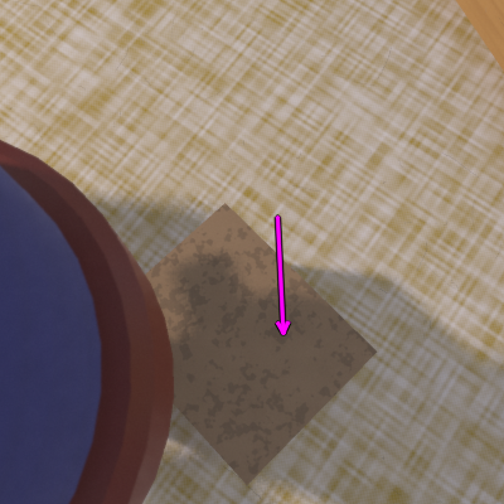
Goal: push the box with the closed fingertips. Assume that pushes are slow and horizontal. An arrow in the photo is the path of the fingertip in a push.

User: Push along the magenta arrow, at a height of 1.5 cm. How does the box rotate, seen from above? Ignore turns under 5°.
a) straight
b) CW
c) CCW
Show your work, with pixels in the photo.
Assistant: The push goes from (277, 217) to (283, 332).
In the photo, it goes mostly down.
The center of mass is at (236, 346).
The push's line passes right of the center of mass.
Pushing down, right of the center of mass, turns it clockwise.
Answer: b
